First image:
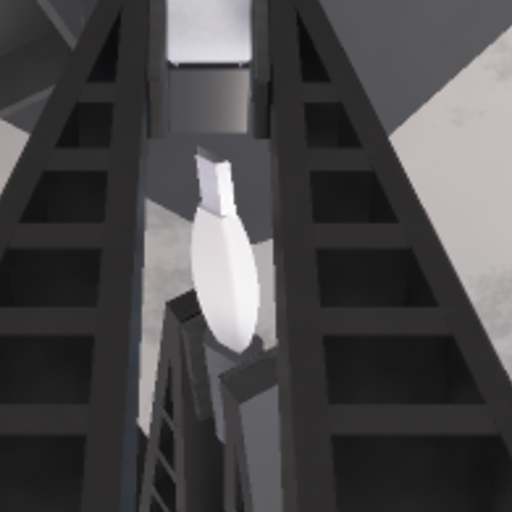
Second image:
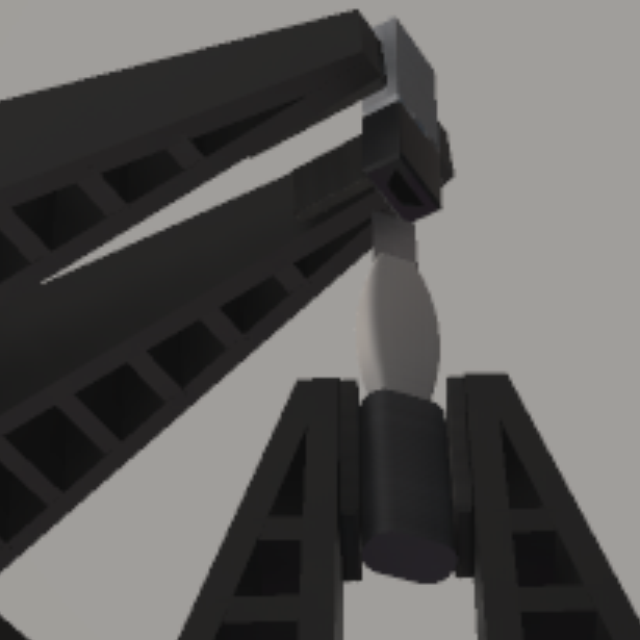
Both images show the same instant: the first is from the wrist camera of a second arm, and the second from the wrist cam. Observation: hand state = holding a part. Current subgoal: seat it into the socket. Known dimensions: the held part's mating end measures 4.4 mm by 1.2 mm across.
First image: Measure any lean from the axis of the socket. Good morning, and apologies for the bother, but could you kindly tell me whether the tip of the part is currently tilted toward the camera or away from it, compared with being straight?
Toward

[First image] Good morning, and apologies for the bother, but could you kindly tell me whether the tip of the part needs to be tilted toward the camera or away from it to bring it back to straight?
Away

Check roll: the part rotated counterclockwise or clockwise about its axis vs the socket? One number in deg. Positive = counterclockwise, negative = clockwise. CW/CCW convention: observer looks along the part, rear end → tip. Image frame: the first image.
+39

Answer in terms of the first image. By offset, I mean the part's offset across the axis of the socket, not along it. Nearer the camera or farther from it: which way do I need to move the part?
Farther from it.

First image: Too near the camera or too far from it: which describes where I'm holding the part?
Too near the camera.

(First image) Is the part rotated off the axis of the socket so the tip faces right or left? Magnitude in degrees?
Left, 5 degrees

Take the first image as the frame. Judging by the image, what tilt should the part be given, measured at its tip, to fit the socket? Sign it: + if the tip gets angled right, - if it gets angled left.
5°

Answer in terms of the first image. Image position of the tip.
[209, 156]

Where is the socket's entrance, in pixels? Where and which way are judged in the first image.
[208, 121]

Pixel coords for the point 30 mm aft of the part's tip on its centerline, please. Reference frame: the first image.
[233, 344]

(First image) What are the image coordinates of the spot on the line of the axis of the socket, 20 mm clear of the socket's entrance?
[208, 262]

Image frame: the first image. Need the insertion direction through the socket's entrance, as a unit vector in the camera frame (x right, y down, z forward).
[0.00, -0.87, -0.50]

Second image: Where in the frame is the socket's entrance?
[402, 191]

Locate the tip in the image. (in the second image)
[391, 221]

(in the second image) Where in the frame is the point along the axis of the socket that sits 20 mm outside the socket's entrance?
[408, 333]

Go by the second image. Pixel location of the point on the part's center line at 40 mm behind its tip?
[406, 499]

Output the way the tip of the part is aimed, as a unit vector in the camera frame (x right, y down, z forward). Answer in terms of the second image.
[-0.05, -0.58, 0.81]

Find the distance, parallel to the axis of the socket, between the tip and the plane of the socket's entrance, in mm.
3.6 mm

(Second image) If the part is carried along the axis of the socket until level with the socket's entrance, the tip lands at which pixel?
[390, 197]

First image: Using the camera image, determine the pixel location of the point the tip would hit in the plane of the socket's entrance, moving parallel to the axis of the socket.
[209, 129]
